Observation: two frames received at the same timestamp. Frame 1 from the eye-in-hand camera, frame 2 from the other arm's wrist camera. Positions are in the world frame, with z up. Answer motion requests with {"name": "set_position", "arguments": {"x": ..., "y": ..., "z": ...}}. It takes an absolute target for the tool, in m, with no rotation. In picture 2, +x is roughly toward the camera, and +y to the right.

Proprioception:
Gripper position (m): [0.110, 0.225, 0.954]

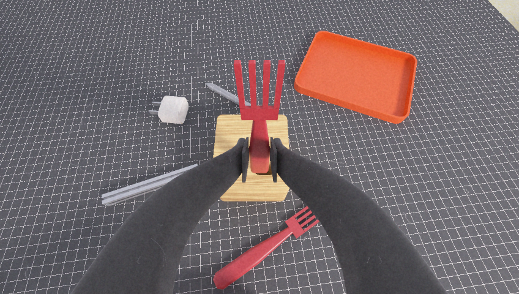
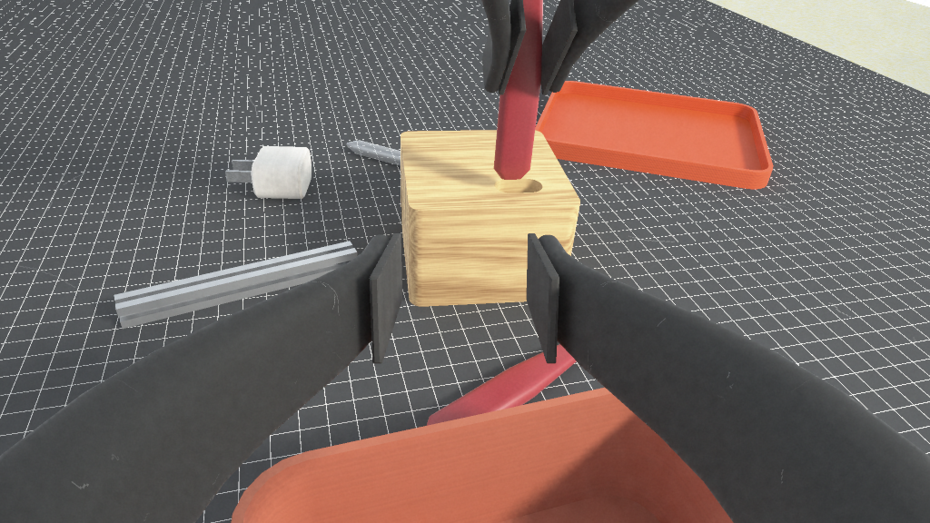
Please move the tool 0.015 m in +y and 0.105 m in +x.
{"name": "set_position", "arguments": {"x": 0.215, "y": 0.240, "z": 0.954}}
